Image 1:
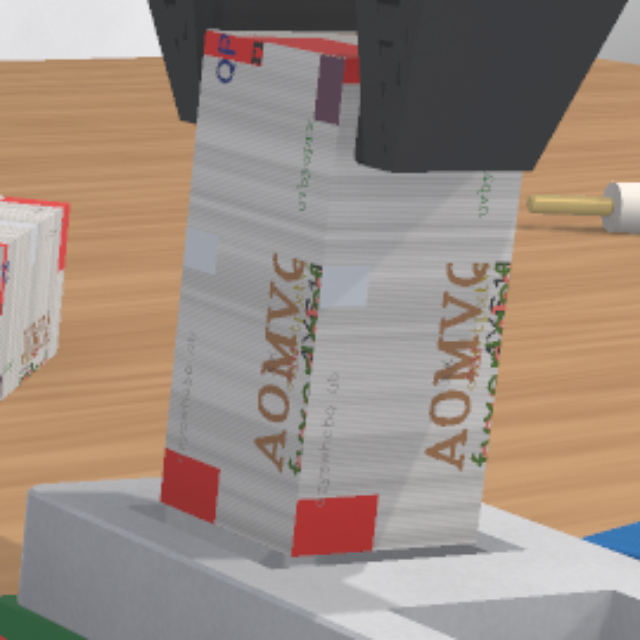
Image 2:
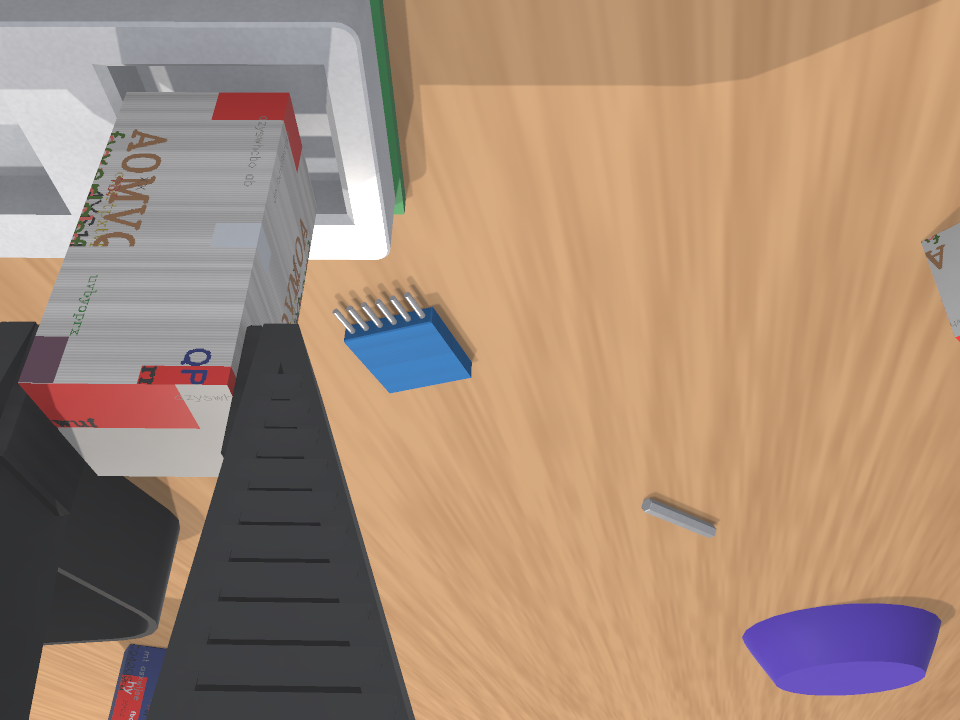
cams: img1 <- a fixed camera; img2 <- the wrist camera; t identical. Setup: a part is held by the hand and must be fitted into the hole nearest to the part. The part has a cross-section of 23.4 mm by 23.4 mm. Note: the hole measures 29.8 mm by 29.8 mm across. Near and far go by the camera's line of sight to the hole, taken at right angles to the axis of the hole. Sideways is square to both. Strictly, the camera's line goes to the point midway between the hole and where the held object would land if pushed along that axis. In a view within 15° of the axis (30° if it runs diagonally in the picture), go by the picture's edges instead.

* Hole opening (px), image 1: (307, 521)
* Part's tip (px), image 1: (316, 522)
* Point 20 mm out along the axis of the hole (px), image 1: (328, 332)
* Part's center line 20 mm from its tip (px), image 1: (337, 332)
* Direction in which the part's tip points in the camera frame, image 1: [-0.07, 0.96, 0.28]
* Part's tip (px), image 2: (228, 154)
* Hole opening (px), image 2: (236, 152)
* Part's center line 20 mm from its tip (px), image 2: (203, 252)
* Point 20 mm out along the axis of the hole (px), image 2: (211, 251)
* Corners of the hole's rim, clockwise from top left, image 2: (104, 71), (316, 72), (346, 219), (170, 218)
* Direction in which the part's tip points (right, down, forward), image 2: [0.02, -0.83, 0.55]
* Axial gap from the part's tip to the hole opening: 0.1 mm
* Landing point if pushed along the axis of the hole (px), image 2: (228, 153)
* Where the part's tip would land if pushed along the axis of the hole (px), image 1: (315, 523)

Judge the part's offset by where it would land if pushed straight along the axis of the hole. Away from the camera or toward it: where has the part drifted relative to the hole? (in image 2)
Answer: Away from it

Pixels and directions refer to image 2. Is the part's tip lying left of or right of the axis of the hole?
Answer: Left

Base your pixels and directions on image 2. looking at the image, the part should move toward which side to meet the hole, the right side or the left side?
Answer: the right side

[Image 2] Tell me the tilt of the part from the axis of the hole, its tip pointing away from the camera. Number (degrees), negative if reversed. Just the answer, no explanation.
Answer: 0

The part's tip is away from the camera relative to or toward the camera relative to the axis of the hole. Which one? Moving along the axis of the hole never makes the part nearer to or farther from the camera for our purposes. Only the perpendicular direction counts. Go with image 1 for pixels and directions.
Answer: Toward

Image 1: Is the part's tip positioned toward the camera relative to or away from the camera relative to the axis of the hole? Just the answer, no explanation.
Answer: Toward

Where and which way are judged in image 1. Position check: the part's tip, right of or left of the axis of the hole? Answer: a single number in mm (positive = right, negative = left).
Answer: 0.9
